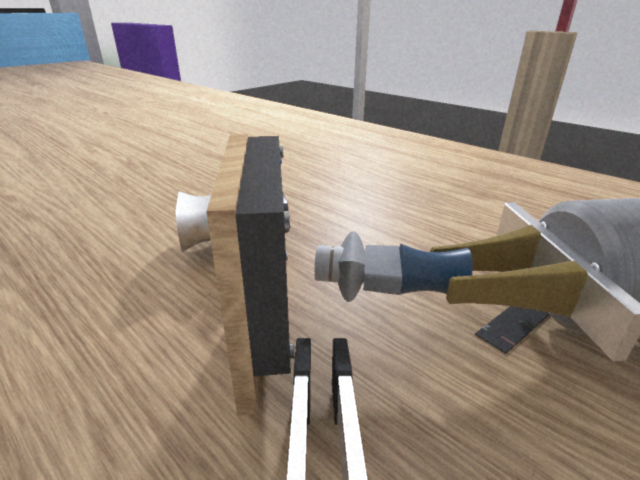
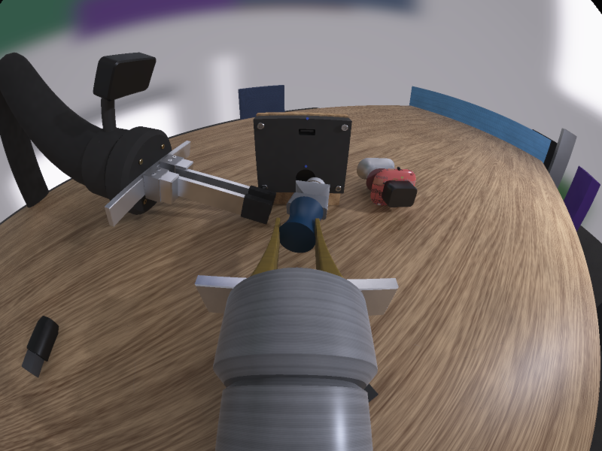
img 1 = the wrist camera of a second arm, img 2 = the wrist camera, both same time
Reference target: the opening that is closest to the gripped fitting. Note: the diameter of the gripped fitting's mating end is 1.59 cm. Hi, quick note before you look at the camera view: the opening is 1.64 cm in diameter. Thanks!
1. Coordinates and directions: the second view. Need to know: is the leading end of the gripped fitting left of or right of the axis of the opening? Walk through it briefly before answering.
Tip at (315, 186), opening at (305, 178)
Gap along the axis ≈ 14.0 mm
Pushed straight in, it lands at (314, 178)
Its miss has a component of 9.2 px right
Scale that way ≈ 1.2 px/mm
Offset = 9.2 / 1.2 = 7.7 mm
Answer: Right

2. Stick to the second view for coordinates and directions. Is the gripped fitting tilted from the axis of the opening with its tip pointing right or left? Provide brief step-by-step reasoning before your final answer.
Tip at (315, 186)
50 mm back along its center line: (301, 223)
If it were straight, that would be at (320, 224)
The difference has a component of 18.4 px left
At about 1.64 px/mm, that's 18.4 / 1.64 = 11.2 mm
Its rear end leans asin(11.2 / 50) = 13° that way, so its tip points right
Answer: Right
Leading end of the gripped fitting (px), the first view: (316, 262)
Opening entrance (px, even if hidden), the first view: (285, 275)
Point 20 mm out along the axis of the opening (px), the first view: (332, 272)
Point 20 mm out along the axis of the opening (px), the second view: (306, 189)
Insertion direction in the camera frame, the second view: [0.01, -0.64, 0.77]
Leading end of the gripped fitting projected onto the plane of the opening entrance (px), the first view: (285, 264)

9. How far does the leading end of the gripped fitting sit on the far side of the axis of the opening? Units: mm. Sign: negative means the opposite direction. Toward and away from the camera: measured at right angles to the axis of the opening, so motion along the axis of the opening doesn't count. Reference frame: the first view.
6.1

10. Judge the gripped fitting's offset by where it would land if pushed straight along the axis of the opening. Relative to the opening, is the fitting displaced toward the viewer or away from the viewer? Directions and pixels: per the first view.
Away from the viewer

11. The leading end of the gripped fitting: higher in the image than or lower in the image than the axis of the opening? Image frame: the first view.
Higher

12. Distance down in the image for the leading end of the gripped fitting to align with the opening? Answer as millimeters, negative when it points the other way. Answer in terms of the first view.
4.6

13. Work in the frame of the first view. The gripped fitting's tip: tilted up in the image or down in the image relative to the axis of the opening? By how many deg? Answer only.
8° up
